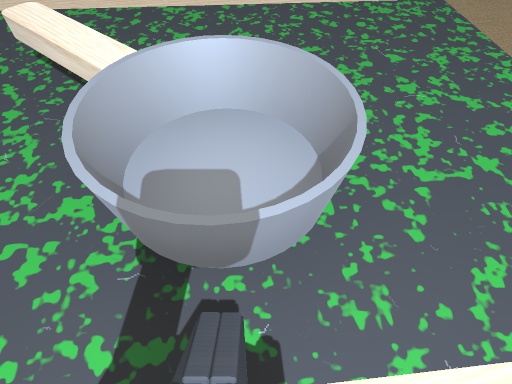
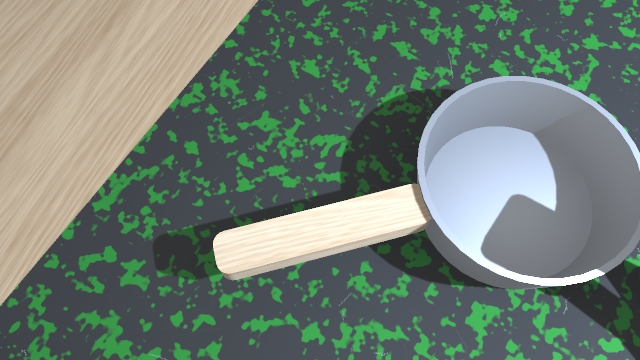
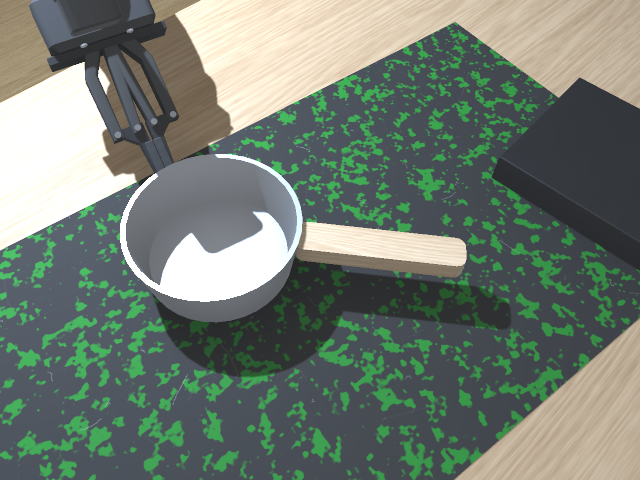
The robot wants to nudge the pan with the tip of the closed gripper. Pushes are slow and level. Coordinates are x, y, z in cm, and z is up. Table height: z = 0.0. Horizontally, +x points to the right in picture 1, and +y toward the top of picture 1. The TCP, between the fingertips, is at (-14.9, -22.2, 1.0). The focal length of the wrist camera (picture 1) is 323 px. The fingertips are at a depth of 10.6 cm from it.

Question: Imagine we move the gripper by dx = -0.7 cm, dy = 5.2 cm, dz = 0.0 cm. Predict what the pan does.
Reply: It slides along with almost no turn.
